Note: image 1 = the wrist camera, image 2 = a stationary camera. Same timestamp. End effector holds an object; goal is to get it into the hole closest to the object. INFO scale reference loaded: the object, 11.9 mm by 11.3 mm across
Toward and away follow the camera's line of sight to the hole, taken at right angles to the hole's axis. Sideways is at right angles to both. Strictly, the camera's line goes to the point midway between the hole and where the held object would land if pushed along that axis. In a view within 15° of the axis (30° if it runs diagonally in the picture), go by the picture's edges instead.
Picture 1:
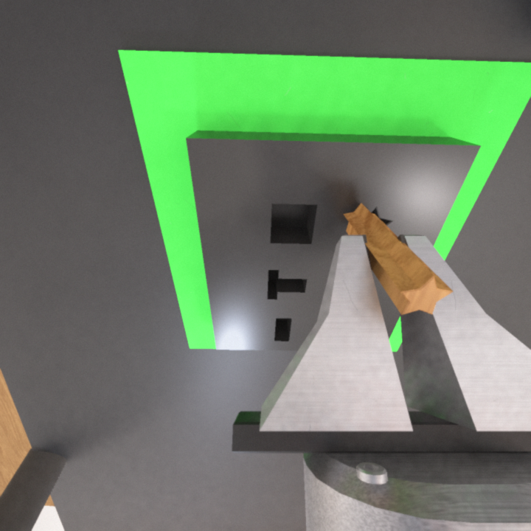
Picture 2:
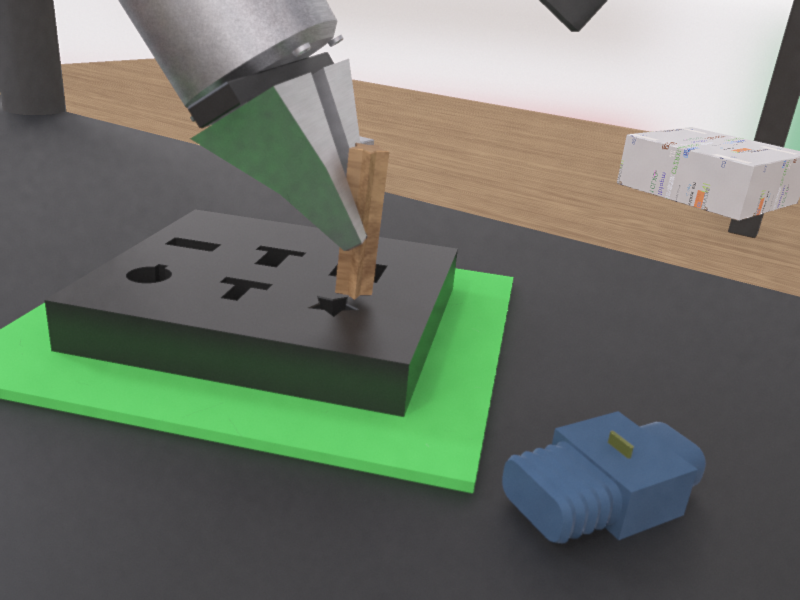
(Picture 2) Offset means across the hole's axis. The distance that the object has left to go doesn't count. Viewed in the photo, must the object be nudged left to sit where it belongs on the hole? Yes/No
Yes
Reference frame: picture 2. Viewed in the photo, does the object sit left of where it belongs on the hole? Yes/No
No
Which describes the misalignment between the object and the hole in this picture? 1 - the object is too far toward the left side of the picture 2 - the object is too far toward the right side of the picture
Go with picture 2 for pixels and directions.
2
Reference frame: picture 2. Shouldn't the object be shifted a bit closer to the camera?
Yes
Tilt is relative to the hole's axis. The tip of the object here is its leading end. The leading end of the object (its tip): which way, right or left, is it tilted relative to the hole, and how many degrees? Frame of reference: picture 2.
Left, 3°
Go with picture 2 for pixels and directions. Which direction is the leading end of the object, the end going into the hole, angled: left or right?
left
